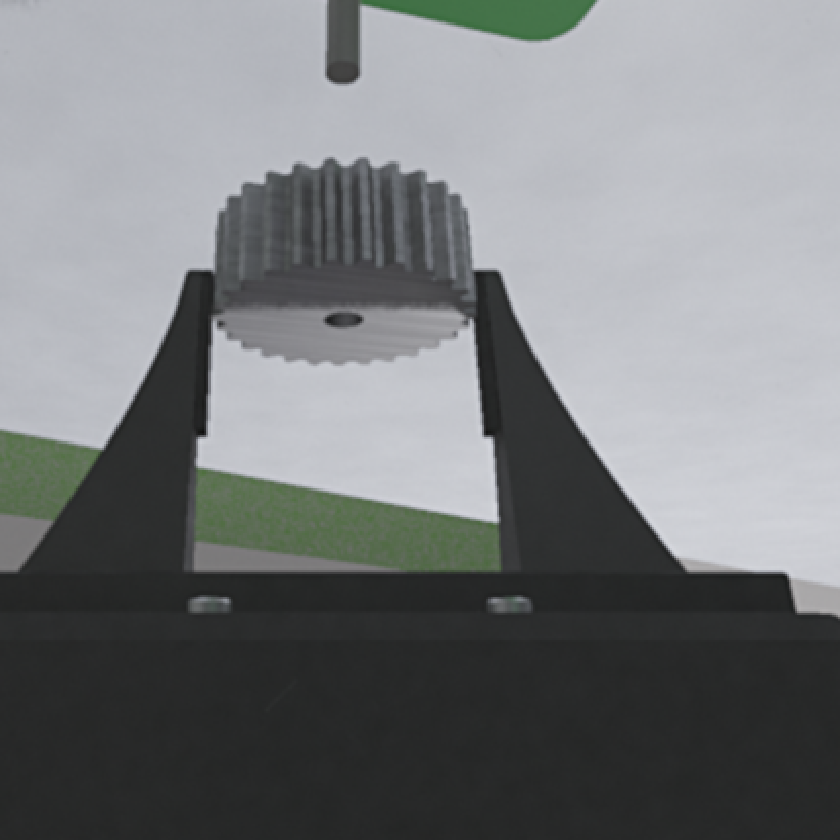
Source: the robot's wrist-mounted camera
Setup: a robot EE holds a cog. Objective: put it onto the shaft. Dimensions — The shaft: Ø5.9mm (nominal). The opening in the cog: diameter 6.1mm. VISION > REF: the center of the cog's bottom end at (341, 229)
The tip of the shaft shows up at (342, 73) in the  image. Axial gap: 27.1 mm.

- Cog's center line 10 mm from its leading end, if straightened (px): (340, 286)
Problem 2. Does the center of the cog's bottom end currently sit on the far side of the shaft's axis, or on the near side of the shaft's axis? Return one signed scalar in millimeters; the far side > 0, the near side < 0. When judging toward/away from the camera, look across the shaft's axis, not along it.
4.9
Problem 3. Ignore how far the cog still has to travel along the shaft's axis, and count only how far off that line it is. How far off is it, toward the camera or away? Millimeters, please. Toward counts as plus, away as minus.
-4.9 mm
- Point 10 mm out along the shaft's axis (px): (342, 122)
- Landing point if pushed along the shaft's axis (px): (342, 92)
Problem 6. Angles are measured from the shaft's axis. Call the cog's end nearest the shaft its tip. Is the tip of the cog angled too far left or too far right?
Too far left
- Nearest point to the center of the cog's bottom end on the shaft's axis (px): (341, 212)
